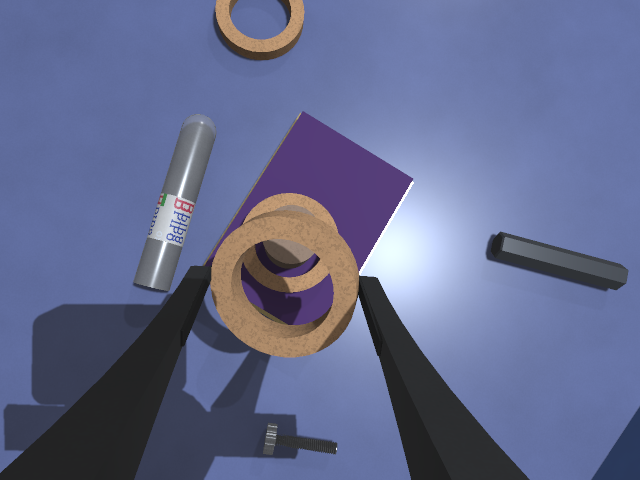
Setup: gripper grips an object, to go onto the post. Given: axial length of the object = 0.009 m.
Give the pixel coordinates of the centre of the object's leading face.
(288, 279)
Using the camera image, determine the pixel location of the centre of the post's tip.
(291, 234)
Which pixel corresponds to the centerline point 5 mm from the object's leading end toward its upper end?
(284, 284)
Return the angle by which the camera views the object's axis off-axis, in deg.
24.9 degrees
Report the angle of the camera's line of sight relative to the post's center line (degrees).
7.1 degrees
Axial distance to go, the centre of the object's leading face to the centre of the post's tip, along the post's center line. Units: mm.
Can't tell exactly when looking along the axis: probably 25 to 45 mm. A look from the side would settle it.
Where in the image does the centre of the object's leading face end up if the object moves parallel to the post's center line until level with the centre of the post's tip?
(286, 281)
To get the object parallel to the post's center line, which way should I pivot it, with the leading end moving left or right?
left
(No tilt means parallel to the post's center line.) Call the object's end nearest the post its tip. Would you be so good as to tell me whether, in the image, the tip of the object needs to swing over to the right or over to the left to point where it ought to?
It needs to swing 14.9° over to the left.
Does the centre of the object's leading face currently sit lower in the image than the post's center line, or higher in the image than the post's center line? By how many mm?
lower, 19 mm
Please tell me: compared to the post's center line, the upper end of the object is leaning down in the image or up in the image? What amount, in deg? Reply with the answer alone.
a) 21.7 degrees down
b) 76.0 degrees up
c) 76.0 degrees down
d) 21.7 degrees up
a
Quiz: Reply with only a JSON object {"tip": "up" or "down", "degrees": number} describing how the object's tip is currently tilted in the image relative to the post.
{"tip": "up", "degrees": 21.7}
